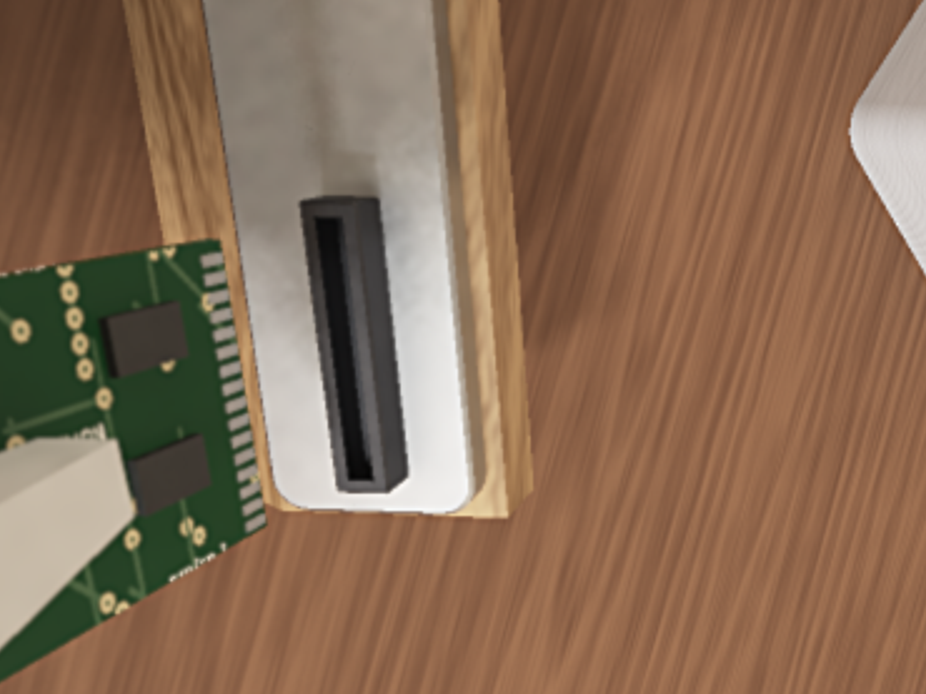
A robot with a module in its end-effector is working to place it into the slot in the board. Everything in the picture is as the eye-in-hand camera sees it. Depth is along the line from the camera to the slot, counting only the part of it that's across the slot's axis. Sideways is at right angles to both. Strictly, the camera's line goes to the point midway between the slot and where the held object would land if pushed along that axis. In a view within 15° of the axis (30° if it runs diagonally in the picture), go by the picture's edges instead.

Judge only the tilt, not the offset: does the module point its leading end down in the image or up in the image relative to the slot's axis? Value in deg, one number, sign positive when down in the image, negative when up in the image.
2

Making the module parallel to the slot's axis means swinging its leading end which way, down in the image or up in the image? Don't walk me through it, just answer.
Up

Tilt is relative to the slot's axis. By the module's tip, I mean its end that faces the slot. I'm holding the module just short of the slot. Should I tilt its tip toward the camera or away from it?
Away from the camera.

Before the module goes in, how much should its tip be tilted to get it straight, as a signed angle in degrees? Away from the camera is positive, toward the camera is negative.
+3°

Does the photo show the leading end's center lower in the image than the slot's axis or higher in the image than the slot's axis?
Higher

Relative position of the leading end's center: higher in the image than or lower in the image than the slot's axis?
Higher

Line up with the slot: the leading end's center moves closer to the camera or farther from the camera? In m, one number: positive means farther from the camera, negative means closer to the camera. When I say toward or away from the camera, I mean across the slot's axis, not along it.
-0.002

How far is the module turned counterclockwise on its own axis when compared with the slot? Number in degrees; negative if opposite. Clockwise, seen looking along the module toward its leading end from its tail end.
1

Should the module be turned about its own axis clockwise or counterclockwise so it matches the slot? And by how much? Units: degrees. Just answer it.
1° clockwise
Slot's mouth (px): [345, 353]
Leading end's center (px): [239, 387]
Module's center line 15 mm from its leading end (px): [149, 421]
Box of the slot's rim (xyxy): [314, 215, 374, 481]
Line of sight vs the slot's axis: 28°
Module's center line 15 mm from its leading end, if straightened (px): [160, 423]
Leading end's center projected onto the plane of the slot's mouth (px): [325, 347]
